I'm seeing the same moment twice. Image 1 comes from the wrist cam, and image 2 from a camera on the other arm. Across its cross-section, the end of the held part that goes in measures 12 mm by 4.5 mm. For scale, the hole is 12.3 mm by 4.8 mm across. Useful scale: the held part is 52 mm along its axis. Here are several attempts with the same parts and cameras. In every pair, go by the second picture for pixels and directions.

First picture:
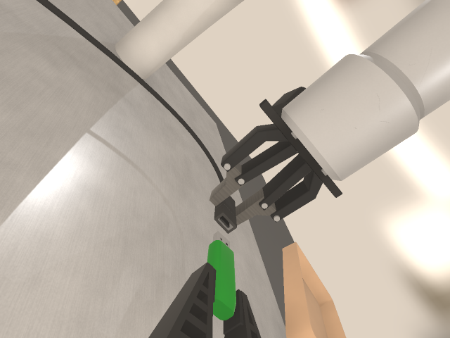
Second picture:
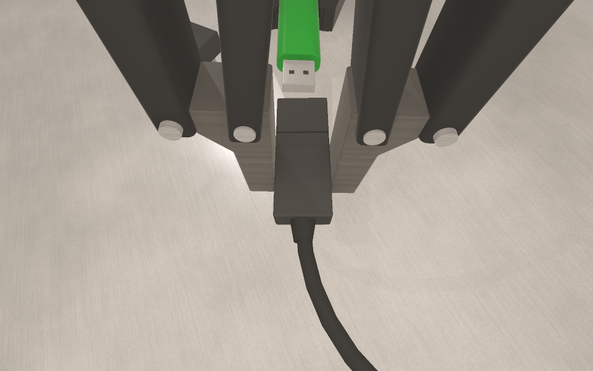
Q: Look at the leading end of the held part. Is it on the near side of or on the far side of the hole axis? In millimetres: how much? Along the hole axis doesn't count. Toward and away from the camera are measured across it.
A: 4 mm to the far side
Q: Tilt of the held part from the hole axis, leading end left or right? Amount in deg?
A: 0.0°
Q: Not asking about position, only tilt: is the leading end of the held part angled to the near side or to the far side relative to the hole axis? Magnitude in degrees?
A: 0.0°
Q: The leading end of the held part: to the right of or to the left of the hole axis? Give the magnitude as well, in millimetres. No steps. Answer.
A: 1 mm left
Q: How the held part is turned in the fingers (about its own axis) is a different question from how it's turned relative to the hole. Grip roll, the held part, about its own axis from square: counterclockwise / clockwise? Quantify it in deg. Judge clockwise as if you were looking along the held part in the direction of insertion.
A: 0.0°

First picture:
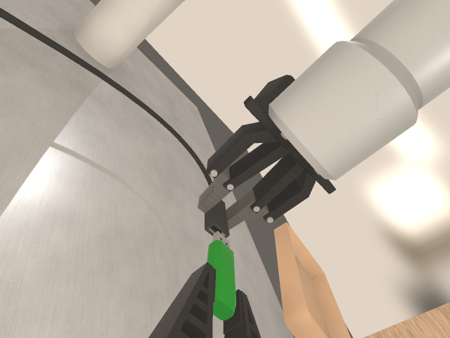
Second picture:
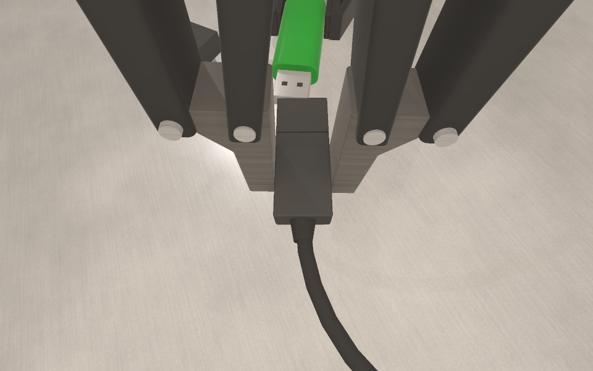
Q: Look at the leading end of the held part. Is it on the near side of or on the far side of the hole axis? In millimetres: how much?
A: 0 mm
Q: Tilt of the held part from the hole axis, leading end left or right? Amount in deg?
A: 7.0° left
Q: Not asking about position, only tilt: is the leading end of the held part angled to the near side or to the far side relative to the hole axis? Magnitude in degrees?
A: 0.0°
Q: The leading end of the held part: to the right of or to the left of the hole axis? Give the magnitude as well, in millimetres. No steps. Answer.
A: 4 mm left
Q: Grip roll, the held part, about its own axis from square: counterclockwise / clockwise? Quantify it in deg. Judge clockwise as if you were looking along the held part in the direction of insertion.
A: 0.0°

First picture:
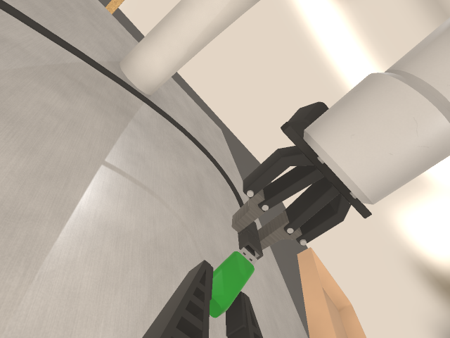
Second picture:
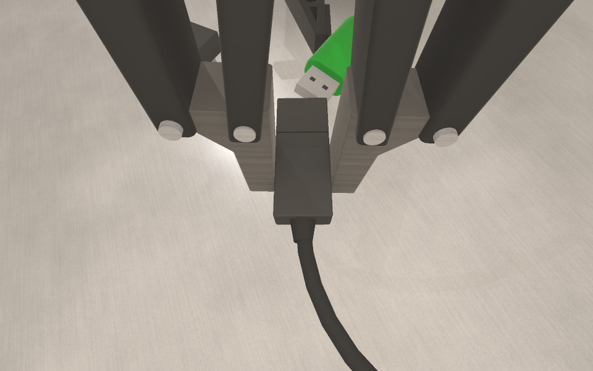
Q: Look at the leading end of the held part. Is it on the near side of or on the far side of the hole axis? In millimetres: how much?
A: 1 mm to the far side
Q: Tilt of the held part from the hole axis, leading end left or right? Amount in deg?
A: 28.0° left
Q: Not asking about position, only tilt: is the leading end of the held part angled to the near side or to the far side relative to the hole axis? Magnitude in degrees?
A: 12.4° to the near side
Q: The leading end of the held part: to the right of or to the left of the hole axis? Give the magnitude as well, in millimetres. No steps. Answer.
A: 3 mm right
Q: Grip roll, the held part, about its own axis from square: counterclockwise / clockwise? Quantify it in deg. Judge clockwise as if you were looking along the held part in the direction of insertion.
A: 20.4° counterclockwise

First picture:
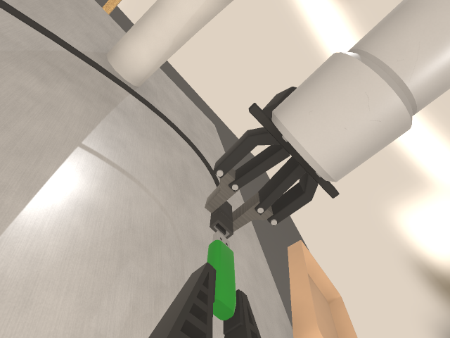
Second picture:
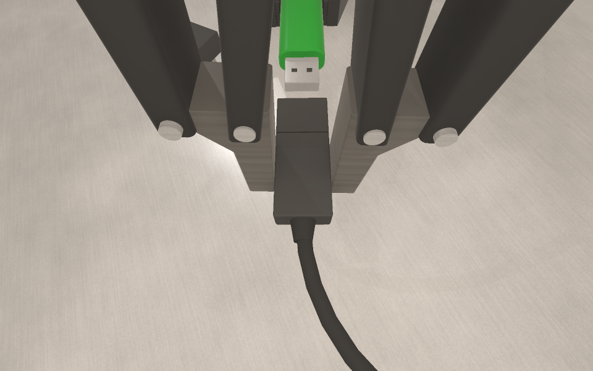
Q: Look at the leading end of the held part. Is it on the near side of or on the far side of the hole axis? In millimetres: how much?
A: 0 mm
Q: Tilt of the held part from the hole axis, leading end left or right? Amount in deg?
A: 0.0°
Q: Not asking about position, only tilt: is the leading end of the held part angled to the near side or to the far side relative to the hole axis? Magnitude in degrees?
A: 0.0°
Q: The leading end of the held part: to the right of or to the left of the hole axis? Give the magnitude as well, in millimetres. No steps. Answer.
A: 0 mm
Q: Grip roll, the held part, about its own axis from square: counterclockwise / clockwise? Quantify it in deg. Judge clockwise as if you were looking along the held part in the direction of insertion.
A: 0.0°

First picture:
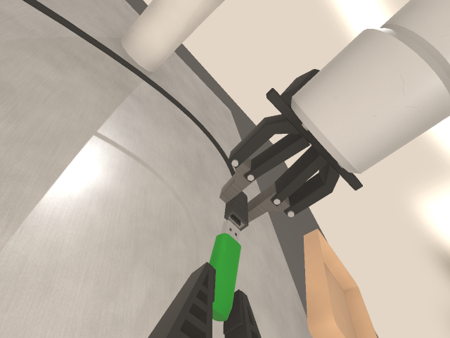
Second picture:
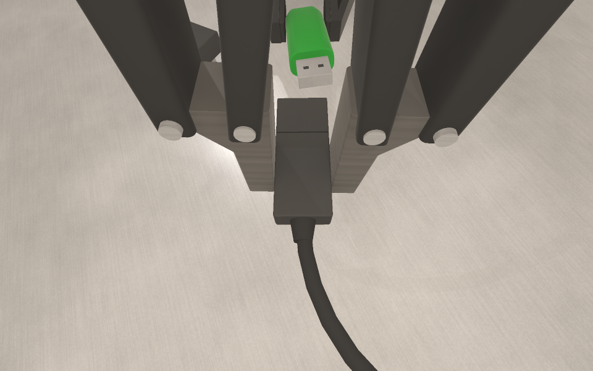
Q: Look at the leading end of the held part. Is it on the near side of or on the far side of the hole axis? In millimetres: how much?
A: 1 mm to the near side
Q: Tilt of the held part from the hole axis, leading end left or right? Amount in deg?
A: 4.9° right
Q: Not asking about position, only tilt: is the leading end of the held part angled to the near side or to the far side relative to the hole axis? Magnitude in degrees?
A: 14.3° to the near side
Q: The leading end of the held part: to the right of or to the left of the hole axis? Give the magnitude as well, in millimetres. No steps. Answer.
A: 5 mm right
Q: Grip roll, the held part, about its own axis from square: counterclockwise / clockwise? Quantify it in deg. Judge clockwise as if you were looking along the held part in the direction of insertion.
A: 4.0° clockwise
